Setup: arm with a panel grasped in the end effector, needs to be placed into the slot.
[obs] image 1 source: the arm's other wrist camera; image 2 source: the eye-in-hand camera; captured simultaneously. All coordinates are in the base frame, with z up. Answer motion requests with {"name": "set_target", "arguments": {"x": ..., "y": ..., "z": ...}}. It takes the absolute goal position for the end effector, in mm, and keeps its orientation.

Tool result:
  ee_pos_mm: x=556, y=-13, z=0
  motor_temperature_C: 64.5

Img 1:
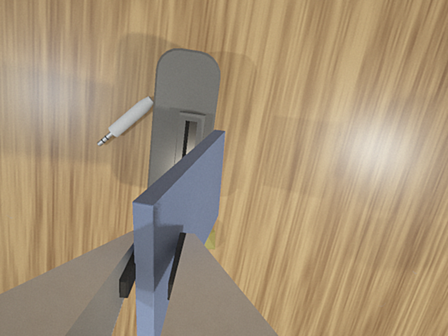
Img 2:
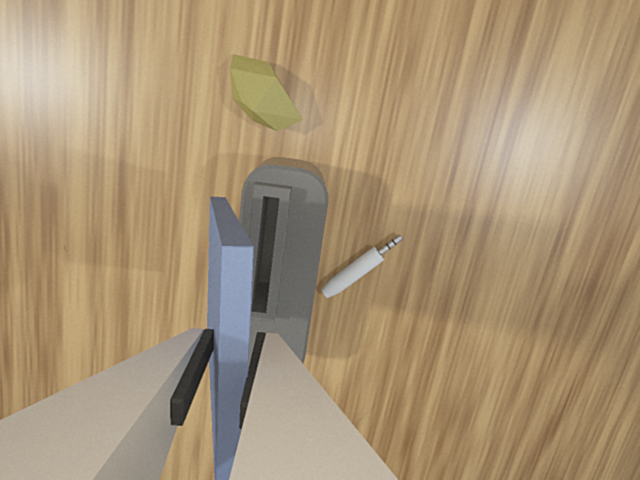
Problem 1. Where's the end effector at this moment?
x=556, y=-13, z=0
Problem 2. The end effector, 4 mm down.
{"name": "set_target", "arguments": {"x": 556, "y": -13, "z": -4}}
